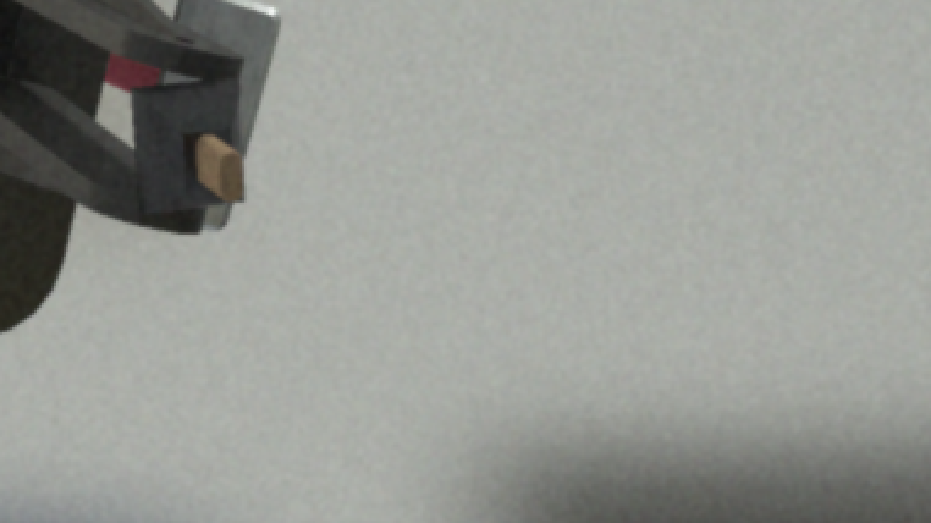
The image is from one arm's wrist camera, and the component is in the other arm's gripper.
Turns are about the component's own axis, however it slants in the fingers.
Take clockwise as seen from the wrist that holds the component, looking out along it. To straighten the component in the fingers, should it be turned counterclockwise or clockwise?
counterclockwise

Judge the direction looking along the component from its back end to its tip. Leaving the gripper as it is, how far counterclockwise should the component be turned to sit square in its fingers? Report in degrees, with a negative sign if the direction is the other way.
18.1

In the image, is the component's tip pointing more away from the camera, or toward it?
toward
